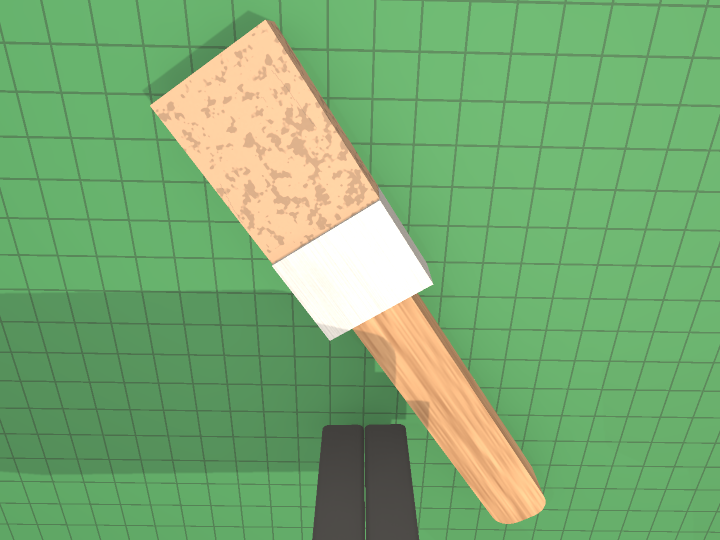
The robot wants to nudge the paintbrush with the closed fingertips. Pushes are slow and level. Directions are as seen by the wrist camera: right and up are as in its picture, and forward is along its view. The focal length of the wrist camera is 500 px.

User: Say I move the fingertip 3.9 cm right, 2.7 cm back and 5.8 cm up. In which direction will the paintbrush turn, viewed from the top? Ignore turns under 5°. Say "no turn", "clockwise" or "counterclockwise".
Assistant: counterclockwise
